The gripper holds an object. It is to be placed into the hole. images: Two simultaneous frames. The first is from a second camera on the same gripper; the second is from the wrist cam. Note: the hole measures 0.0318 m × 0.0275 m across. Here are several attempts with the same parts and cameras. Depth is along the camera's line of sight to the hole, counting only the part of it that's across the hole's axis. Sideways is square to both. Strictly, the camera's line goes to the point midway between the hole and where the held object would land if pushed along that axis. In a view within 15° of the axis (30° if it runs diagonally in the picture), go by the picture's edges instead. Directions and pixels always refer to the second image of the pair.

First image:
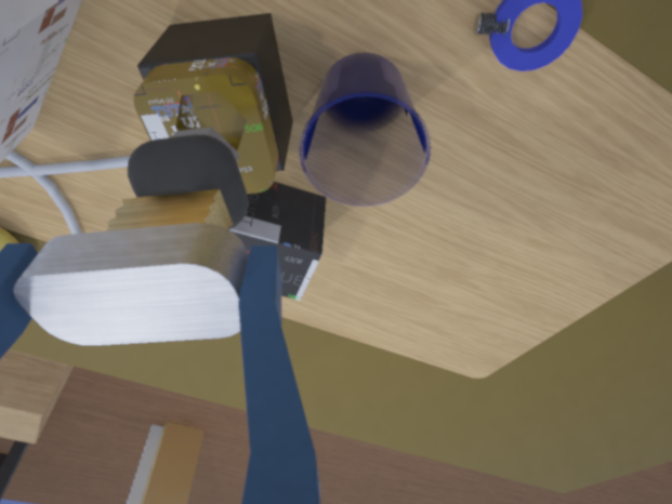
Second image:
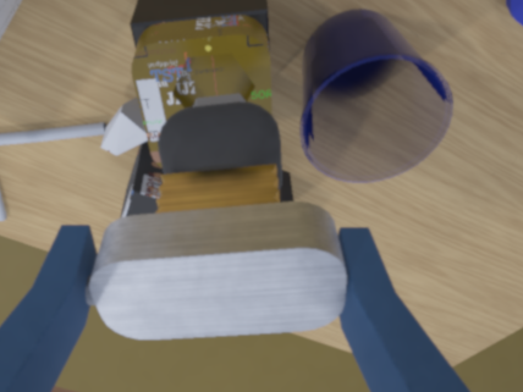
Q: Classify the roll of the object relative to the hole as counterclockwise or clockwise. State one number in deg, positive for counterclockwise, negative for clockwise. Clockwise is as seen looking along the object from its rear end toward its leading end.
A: 1
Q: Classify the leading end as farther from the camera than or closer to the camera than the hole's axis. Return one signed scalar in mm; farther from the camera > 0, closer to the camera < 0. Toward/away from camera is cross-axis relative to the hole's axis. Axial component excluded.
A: -0.7
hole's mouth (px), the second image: (213, 90)
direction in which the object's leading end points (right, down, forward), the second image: [0.03, -0.69, 0.72]

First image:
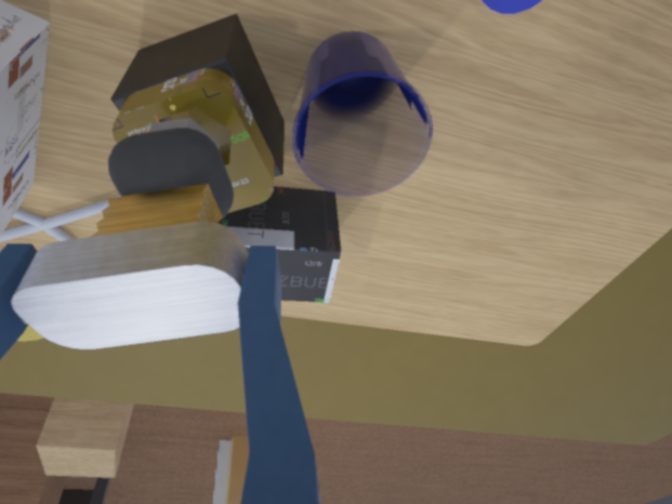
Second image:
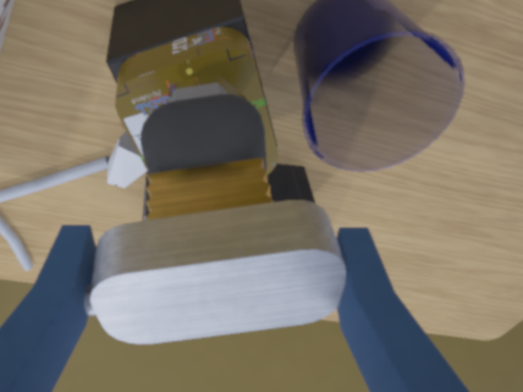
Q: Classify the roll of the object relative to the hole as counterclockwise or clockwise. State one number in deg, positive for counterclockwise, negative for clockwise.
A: -10
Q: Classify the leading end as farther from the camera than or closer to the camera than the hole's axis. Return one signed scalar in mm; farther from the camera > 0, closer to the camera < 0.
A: -5.3
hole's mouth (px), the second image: (204, 111)
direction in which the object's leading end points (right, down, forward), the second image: [-0.07, -0.73, 0.68]

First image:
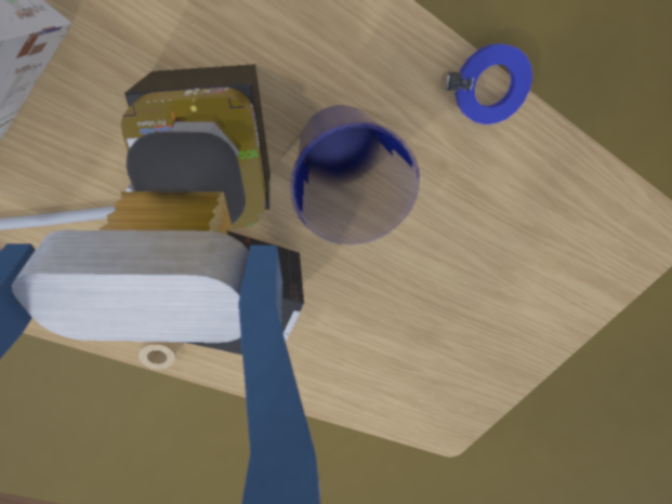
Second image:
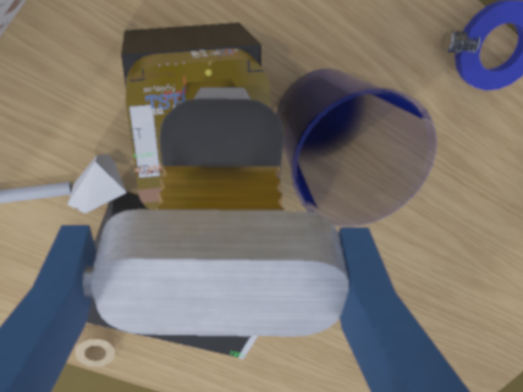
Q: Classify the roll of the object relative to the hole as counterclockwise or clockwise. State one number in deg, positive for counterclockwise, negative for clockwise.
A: -1
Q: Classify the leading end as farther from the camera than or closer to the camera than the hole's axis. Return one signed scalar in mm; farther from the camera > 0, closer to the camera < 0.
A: -3.1
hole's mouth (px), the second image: (210, 119)
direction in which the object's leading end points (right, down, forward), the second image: [0.02, -0.72, 0.69]

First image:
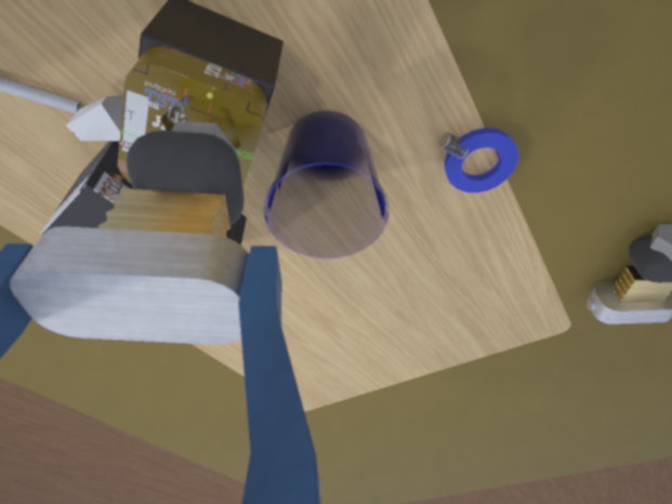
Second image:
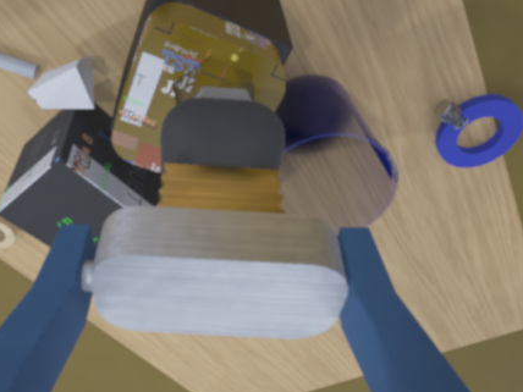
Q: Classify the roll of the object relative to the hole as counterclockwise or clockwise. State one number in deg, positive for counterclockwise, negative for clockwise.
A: 20
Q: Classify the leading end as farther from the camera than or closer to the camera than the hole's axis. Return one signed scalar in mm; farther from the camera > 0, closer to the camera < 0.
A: 1.5
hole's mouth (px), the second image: (214, 99)
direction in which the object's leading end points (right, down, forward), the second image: [0.02, -0.72, 0.69]

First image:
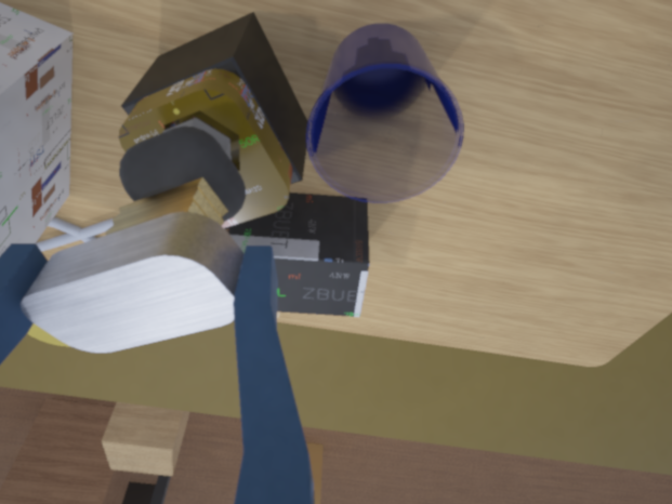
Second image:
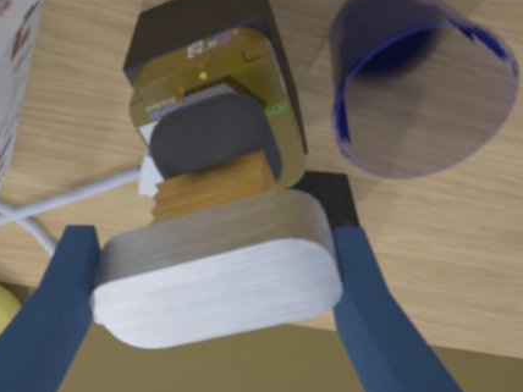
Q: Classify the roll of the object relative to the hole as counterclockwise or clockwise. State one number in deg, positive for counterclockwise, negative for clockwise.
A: 0
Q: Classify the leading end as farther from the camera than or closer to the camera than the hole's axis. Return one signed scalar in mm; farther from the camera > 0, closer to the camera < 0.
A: 0.1
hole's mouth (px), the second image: (222, 117)
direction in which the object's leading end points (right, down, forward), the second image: [0.02, -0.72, 0.69]

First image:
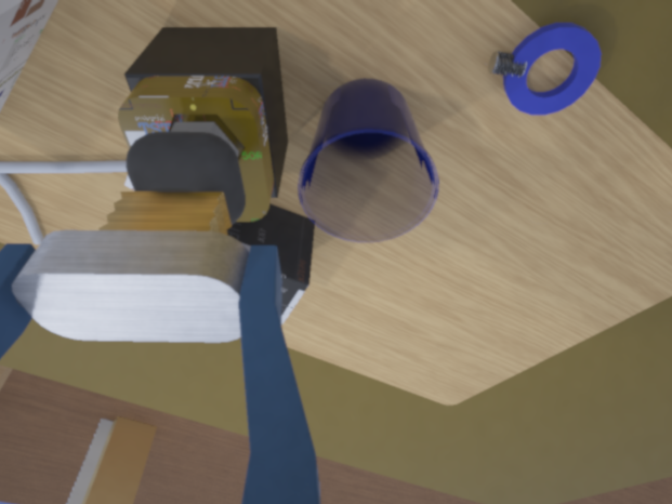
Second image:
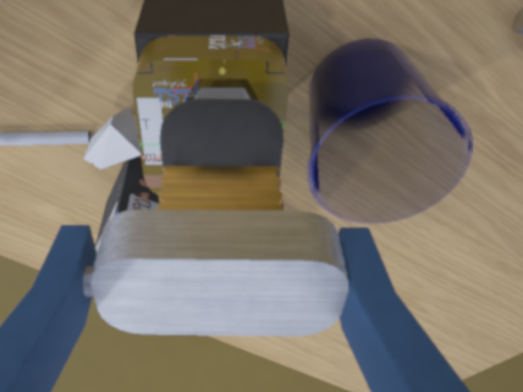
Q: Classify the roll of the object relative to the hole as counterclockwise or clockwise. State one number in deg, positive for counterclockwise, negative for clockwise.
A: 0
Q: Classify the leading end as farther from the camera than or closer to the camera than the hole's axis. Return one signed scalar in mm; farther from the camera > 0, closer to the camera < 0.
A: 0.0
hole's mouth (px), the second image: (222, 116)
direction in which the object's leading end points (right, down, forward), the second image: [0.02, -0.72, 0.69]
